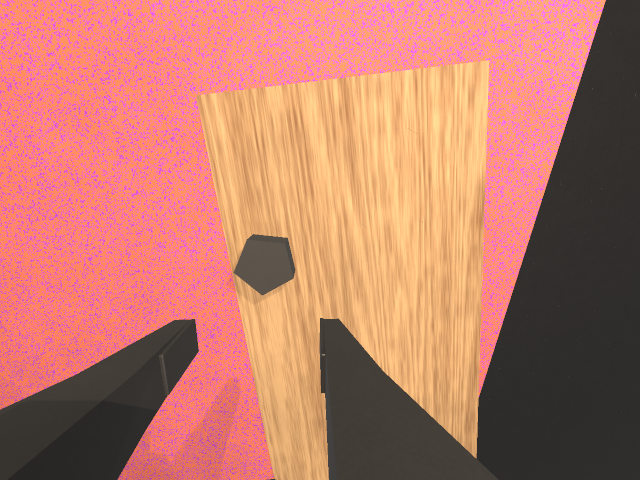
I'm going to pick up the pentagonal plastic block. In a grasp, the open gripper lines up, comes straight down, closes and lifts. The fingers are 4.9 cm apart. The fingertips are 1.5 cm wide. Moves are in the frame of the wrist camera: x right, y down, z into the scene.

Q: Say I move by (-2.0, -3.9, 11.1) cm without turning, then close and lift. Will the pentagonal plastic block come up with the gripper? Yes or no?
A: Yes
